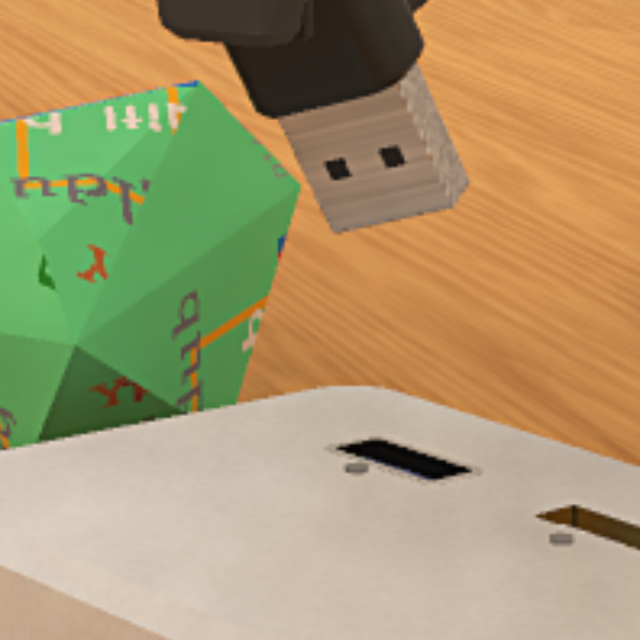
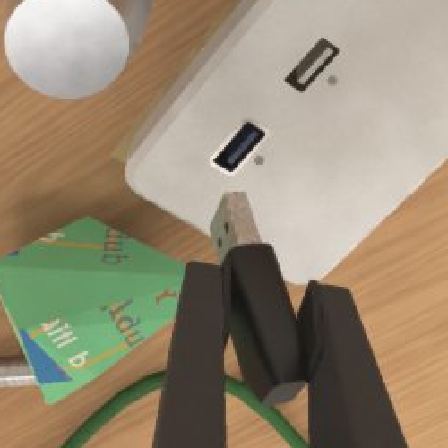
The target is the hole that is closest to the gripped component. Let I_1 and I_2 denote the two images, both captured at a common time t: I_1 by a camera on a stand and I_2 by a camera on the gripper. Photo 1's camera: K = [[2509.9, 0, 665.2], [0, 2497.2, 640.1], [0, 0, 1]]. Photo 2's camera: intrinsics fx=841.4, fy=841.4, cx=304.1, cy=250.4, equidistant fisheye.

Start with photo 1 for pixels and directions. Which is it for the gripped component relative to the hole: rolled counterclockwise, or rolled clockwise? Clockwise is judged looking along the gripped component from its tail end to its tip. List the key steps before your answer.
Across its tip, its midline runs from (341, 222) to (463, 195)
Matched to the hole, that would run from (356, 207) to (448, 211)
So it's rolled about 24° counterclockwise
=> Counterclockwise

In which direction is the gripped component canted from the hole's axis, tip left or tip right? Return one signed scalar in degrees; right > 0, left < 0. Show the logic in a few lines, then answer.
Tip at (402, 209)
10 mm back along its center line: (353, 104)
If it were straight, that would be at (404, 89)
The difference has a component of 50.6 px left
At about 12.2 px/mm, that's 50.6 / 12.2 = 4.1 mm
Its tail end leans asin(4.1 / 10) = 24° that way, so its tip points right
=> 24

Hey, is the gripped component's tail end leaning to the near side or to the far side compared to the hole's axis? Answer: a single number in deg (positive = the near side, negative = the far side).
12

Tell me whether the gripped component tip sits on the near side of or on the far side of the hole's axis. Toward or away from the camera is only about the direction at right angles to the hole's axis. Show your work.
Photo 1: tip at (402, 209), hole at (403, 459)
Photo 2: tip at (226, 209), hole at (239, 147)
Let g be the gap along the axis, d the offset away from photo 1's camera, and s the offset to the right in photo 1
s ≈ -0.5 mm
In photo 1 it looks 21.2 mm out along the axis: 0.96 g + 0.28 d = 21.2
In photo 2 it looks -2.2 mm across the axis (right is positive): -0.98 d - 0.2 s = -2.2
Solving: g = 21.4 mm, d = 2.3 mm
=> Far side
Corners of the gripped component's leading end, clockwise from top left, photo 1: (351, 209), (472, 182), (454, 209), (332, 235)
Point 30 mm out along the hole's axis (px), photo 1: (410, 111)
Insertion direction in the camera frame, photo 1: [-0.05, 0.94, 0.35]
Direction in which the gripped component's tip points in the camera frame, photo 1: [0.35, 0.78, 0.53]
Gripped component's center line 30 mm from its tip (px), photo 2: (269, 348)
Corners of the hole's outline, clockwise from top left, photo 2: (247, 120), (267, 133), (231, 173), (212, 161)
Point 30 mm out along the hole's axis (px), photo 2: (237, 232)
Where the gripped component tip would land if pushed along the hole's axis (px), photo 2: (228, 151)
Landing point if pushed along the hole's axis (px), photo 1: (397, 451)
